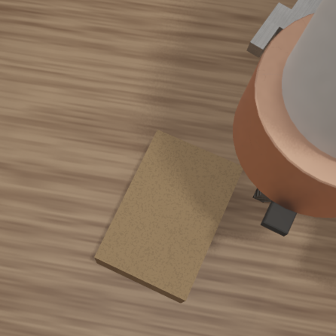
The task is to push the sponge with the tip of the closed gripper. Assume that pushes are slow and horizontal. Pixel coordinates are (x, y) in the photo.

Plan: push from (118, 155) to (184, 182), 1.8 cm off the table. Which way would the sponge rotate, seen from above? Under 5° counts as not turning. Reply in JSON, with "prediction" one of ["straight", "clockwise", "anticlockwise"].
{"prediction": "clockwise"}
